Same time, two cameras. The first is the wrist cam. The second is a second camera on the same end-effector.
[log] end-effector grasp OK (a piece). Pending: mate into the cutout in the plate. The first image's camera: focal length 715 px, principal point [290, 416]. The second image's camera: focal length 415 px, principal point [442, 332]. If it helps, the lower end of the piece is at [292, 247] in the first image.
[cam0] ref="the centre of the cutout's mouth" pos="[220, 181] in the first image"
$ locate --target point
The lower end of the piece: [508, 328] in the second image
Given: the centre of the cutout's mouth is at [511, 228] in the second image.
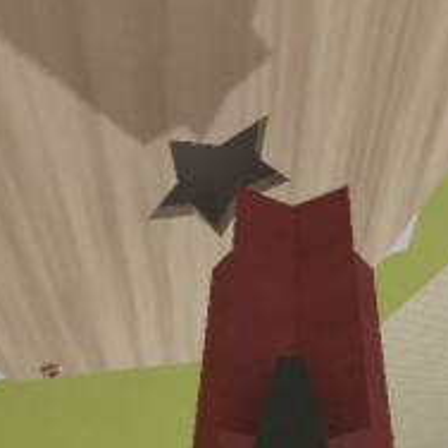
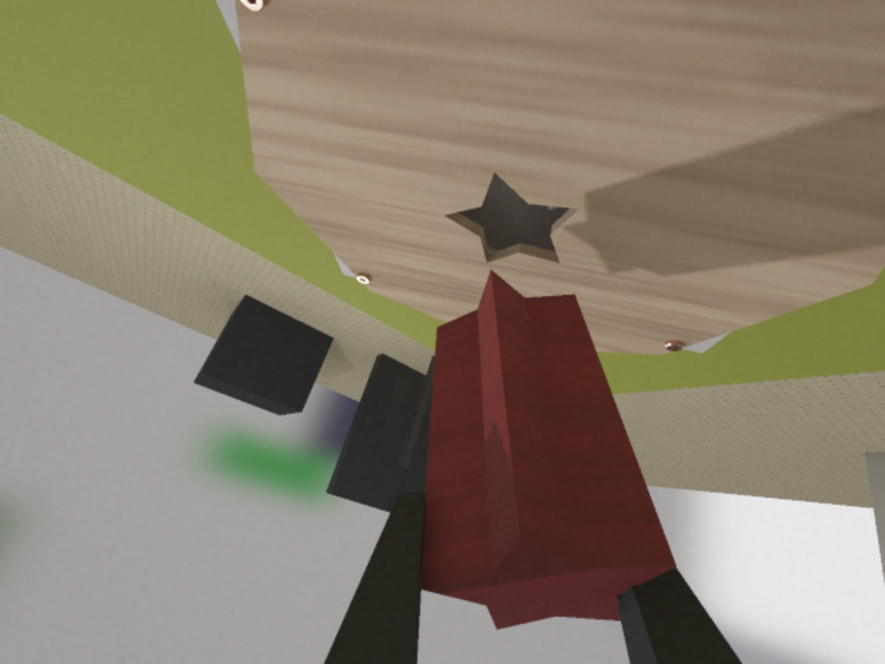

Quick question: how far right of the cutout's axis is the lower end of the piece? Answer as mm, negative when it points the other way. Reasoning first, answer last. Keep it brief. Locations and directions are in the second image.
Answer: Tip at [508, 328], cutout at [511, 228]
Gap along the axis ≈ 31.2 mm
Pushed straight in, it lands at [528, 244]
Its miss has a component of 20.3 px right
Scale that way ≈ 3.16 px/mm
Offset = 20.3 / 3.16 = 6.4 mm
=> 6.4
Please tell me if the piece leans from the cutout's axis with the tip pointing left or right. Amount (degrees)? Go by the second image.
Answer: Left, 13 degrees
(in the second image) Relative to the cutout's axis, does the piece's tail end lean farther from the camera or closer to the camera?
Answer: Closer
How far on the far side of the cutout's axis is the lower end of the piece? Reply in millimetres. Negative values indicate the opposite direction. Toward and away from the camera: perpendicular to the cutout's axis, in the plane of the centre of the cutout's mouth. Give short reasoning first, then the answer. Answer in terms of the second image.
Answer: The second image: tip at [508, 328], cutout at [511, 228]
The first image: tip at [292, 247], cutout at [220, 181]
Let g be the gap along the axis, d the offset away from the second image's camera, and s the offset to the right in the second image
s ≈ 6.4 mm
In the second image it looks 27.7 mm out along the axis: 0.76 g + 0.64 d - 0.02 s = 27.7
In the first image it looks 8.1 mm across the axis (right is positive): 0.93 d + 0.37 s = 8.1
Solving: g = 31.4 mm, d = 6.2 mm
=> 6.2
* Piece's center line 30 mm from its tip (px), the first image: [292, 334]
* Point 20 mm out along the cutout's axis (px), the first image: [249, 237]
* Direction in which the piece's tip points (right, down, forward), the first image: [0.00, -0.77, 0.64]
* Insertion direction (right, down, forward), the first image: [-0.41, -0.83, 0.38]
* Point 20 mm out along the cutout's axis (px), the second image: [497, 280]
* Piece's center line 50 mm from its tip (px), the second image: [530, 485]
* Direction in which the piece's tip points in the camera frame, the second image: [0.03, -0.64, 0.77]
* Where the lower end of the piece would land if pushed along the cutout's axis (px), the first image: [243, 157]
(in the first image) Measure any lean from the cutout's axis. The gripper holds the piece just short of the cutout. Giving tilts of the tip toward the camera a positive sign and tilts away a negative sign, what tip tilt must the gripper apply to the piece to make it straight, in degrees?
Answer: +23°
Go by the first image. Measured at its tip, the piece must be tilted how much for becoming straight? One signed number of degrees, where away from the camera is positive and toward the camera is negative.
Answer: -23°
